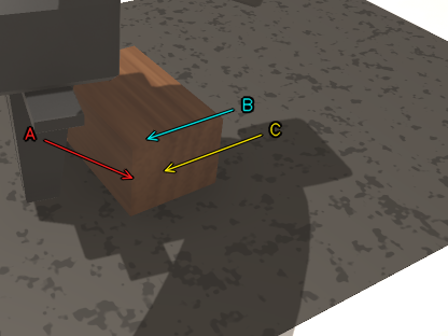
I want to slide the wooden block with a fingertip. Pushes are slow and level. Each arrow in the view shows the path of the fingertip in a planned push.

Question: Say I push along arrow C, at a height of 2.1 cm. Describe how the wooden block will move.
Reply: It slides, and turns clockwise by about 35° (seen from above).

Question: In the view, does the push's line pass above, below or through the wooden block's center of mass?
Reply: Below it

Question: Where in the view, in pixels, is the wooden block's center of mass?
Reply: (132, 123)

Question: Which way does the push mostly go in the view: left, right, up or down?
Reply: left

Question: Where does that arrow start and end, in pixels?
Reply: From (261, 134) to (165, 170)
